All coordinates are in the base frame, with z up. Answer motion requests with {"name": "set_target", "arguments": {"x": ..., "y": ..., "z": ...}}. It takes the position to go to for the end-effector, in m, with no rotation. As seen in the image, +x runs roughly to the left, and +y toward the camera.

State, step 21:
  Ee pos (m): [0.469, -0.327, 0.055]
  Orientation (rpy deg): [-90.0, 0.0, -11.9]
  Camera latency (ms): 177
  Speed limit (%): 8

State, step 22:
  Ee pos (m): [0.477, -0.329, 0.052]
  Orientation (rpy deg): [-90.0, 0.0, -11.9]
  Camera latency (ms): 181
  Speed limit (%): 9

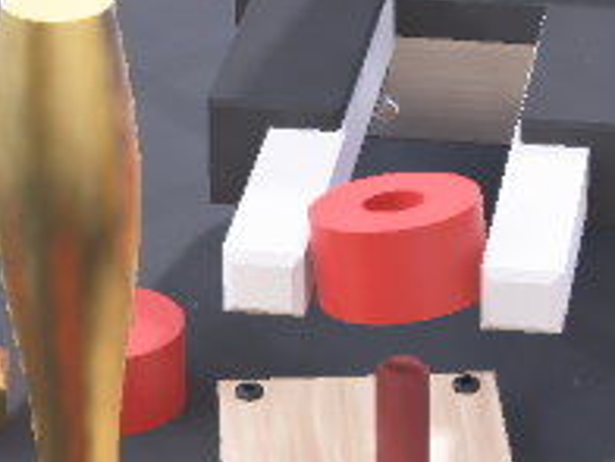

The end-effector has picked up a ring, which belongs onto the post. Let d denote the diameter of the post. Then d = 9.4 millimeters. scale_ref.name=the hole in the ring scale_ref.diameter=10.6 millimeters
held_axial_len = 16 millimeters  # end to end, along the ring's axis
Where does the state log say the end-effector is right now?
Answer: [0.477, -0.329, 0.052]
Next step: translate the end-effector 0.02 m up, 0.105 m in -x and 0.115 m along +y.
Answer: {"name": "set_target", "arguments": {"x": 0.372, "y": -0.214, "z": 0.072}}
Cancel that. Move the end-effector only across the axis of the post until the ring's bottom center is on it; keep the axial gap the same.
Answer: {"name": "set_target", "arguments": {"x": 0.477, "y": -0.329, "z": 0.052}}
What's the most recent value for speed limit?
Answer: 9%
